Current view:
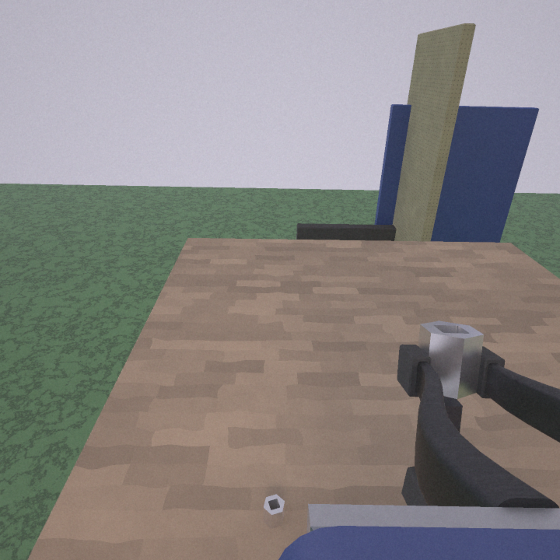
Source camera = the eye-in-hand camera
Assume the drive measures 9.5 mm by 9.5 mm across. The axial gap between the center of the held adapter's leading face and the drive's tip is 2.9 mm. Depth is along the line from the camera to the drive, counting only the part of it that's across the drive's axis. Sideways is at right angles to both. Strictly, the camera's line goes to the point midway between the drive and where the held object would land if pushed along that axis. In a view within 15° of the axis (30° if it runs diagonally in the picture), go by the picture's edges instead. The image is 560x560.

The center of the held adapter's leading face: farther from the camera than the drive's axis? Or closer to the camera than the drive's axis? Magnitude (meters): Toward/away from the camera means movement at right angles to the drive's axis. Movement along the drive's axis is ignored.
farther, 0.006 m

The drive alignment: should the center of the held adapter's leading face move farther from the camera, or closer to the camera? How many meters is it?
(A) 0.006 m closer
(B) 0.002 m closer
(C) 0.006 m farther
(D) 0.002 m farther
A

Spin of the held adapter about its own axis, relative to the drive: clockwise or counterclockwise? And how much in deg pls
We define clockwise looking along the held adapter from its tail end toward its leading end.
counterclockwise, 1.0°

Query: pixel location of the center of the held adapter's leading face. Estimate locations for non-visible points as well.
[444, 386]

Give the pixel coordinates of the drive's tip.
[445, 400]

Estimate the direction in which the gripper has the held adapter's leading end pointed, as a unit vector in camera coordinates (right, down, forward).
[-0.03, 0.98, 0.18]

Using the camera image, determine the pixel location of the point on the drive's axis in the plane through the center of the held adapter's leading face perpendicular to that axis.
[445, 392]

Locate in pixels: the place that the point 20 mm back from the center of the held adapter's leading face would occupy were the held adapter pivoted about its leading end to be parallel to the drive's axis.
[449, 336]

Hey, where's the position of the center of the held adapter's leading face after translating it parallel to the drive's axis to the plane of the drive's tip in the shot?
[443, 393]
